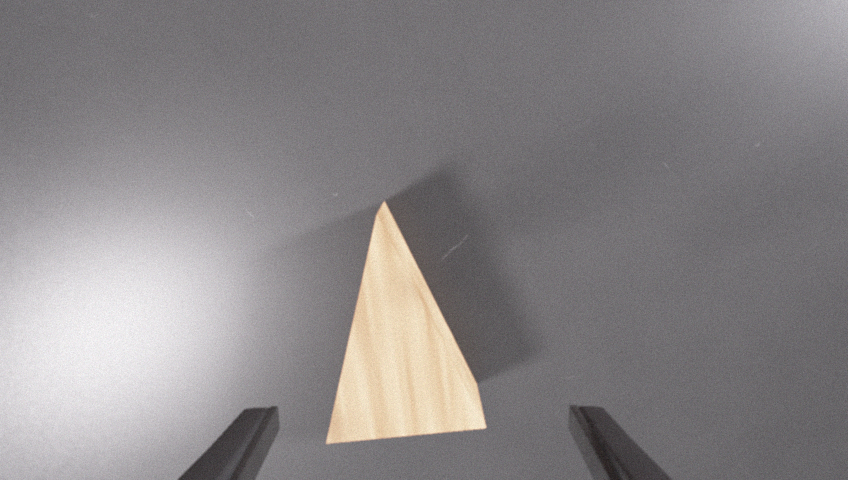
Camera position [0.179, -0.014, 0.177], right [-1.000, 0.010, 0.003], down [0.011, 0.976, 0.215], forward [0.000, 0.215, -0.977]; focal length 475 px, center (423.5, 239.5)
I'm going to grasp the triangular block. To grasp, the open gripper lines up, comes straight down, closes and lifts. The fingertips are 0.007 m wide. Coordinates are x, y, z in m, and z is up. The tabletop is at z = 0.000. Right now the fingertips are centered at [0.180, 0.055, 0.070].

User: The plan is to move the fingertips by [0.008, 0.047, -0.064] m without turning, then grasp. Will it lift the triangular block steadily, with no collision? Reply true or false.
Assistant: false

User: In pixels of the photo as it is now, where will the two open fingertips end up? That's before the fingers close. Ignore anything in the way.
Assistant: [314, 428] and [493, 428]

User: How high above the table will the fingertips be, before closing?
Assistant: 0.006 m
